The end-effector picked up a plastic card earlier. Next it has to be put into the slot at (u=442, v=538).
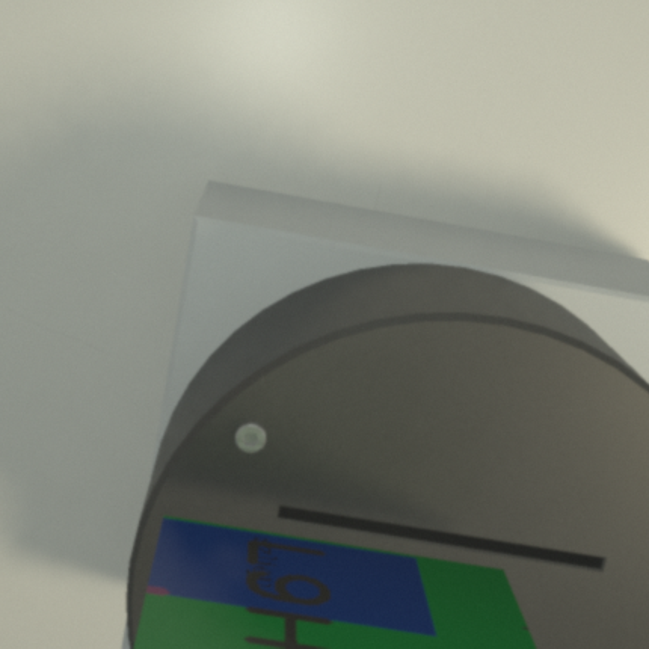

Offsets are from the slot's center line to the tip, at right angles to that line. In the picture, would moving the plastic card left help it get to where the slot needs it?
No
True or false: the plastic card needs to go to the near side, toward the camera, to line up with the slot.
False
